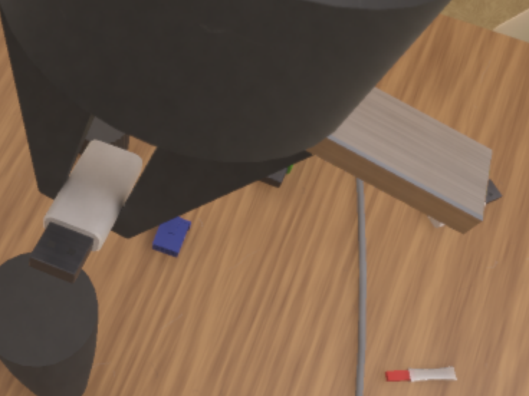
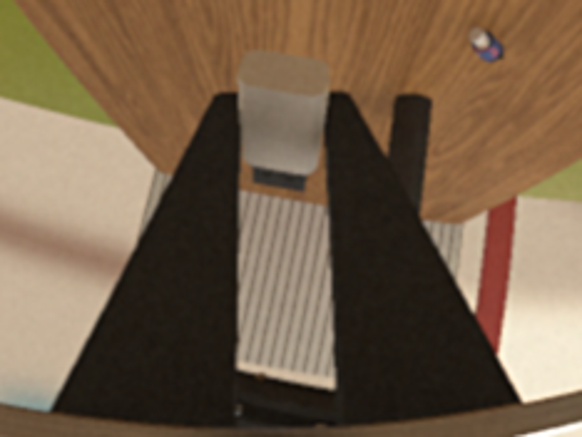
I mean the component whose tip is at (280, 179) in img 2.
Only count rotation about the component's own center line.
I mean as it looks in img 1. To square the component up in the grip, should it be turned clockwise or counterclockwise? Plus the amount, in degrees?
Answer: Clockwise, 12.3°
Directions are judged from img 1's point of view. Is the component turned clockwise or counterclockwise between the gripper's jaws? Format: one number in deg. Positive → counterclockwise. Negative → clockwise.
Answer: 12.3
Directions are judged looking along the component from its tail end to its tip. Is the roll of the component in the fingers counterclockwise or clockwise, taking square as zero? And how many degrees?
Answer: Clockwise, 12.3°
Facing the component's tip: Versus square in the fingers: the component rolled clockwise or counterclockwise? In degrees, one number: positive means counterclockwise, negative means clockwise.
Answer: 12.3
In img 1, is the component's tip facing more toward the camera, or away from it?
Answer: Toward
